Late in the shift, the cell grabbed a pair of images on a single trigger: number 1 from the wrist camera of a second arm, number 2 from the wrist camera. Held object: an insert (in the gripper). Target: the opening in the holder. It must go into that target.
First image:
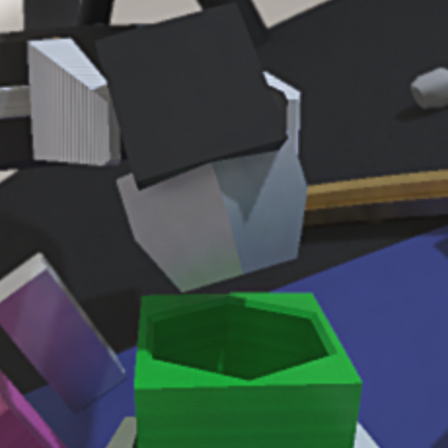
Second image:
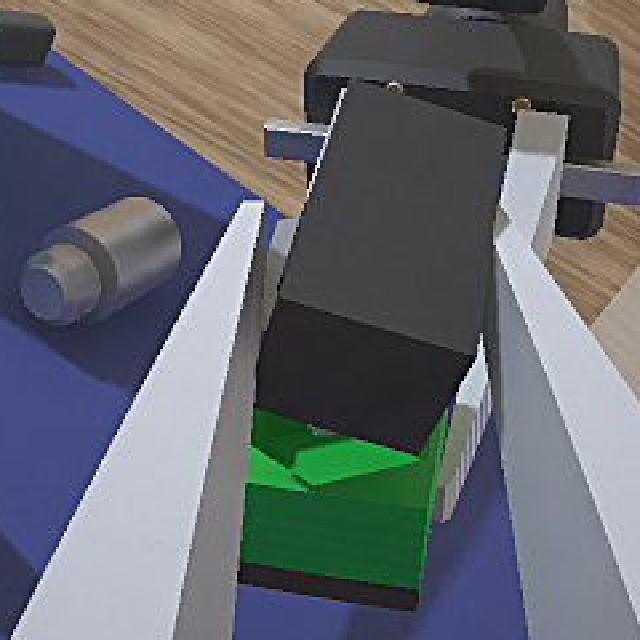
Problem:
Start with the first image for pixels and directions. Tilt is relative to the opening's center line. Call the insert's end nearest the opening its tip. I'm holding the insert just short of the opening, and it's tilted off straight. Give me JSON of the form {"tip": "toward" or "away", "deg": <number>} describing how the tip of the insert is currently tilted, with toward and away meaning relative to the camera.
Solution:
{"tip": "toward", "deg": 17.9}

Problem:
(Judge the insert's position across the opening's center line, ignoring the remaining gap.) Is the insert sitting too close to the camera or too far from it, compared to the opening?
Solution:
Too far

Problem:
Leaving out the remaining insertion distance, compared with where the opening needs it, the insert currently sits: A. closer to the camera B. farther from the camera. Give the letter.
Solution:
B

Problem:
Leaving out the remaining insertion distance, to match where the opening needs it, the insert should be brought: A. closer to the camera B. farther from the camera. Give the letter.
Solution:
A

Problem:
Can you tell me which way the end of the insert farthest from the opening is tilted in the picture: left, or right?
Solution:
Left

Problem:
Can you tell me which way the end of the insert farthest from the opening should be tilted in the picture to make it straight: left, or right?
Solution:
Right
